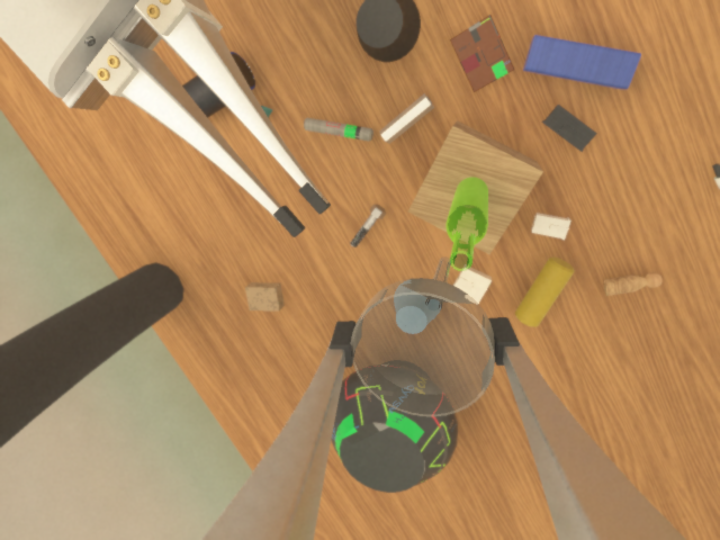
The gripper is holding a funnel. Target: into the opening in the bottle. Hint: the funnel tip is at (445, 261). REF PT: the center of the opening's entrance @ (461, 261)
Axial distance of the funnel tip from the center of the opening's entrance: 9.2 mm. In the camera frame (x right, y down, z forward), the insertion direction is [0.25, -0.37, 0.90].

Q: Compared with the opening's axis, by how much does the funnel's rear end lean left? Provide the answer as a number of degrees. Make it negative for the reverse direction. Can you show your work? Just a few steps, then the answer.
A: Leading end at (445, 261)
50 mm back along its center line: (431, 312)
If it were straight, that would be at (432, 312)
The difference has a component of 0.9 px left
At about 2.9 px/mm, that's 0.9 / 2.9 = 0.3 mm
Its rear end leans asin(0.3 / 50) = 0° that way
Answer: 0
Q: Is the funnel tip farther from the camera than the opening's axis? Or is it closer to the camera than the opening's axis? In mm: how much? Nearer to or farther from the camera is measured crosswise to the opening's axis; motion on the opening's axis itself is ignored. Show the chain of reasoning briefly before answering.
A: Leading end at (445, 261), opening at (461, 261)
Gap along the axis ≈ 9.2 mm
Pushed straight in, it lands at (446, 255)
Its miss has a component of 3.4 px closer to the camera
Scale that way ≈ 2.02 px/mm
Offset = 3.4 / 2.02 = 1.7 mm
Answer: 1.7 mm closer
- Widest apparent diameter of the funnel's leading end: 11 px
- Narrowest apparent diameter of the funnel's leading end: 10 px
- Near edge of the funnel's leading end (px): (446, 256)
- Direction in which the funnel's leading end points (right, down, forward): [0.26, -0.37, 0.89]
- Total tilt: 0 degrees
